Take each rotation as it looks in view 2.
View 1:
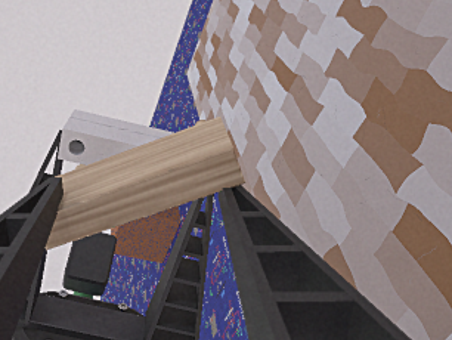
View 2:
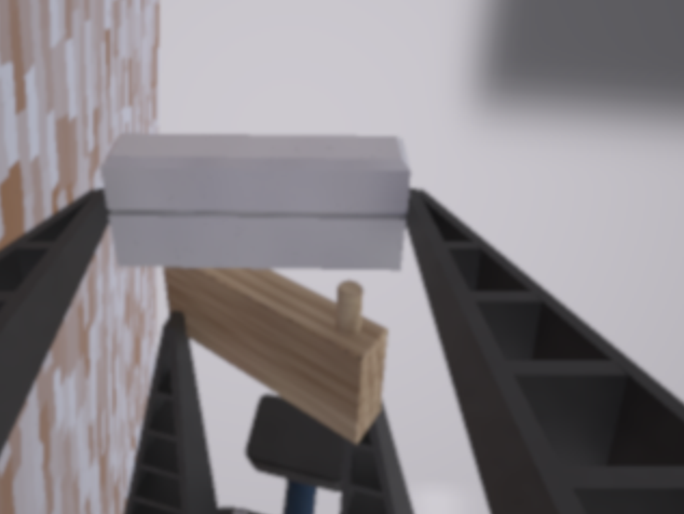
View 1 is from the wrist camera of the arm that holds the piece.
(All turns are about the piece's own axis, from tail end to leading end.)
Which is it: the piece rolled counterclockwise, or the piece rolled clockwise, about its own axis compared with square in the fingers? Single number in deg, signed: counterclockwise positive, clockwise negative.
-21
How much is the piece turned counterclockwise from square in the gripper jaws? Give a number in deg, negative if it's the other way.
-21
